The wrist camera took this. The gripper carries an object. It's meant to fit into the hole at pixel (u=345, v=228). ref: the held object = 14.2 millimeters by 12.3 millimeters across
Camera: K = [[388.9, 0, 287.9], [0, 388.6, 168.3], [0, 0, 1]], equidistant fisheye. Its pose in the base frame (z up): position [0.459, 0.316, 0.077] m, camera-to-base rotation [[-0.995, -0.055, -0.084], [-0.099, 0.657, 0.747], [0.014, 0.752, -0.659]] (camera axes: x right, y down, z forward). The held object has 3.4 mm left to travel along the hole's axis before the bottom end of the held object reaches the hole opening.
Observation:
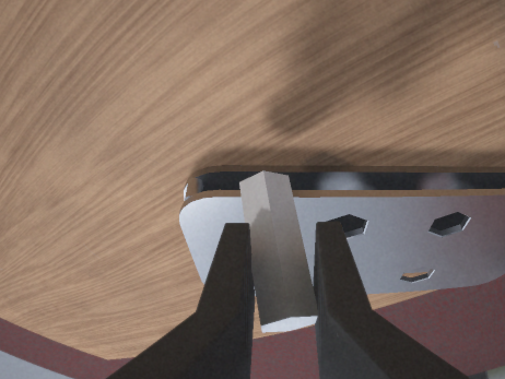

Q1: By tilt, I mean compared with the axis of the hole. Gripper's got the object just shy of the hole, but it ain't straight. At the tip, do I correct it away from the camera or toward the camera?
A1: Away
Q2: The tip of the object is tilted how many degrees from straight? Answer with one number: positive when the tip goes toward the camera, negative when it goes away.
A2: +7°
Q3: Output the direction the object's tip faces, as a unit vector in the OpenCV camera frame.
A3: [-0.18, -0.81, 0.56]
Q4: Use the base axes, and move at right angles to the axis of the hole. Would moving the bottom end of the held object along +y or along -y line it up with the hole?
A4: +y
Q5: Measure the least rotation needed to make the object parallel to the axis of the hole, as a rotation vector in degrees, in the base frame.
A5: [5, 10, 0]
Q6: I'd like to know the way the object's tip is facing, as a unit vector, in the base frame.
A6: [0.18, -0.09, -0.98]
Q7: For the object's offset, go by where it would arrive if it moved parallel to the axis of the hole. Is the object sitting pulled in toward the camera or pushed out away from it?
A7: Pulled in toward the camera, 28 mm.
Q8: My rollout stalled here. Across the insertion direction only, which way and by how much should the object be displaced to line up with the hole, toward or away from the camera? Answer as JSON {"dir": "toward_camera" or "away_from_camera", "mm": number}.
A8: {"dir": "away_from_camera", "mm": 28}
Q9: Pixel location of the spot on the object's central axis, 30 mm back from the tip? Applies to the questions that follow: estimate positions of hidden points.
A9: (285, 299)
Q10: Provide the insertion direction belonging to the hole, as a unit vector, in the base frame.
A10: [0.00, 0.00, -1.00]
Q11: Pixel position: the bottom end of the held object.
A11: (264, 186)
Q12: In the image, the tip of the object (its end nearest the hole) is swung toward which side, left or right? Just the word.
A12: left
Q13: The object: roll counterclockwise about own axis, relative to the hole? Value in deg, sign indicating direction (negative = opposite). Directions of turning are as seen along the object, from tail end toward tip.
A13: 1
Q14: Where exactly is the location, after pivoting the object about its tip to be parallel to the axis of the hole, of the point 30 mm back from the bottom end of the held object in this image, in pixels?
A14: (261, 296)
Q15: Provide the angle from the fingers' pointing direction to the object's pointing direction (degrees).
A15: 30°
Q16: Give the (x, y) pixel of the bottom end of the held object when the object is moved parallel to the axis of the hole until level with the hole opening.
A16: (264, 176)
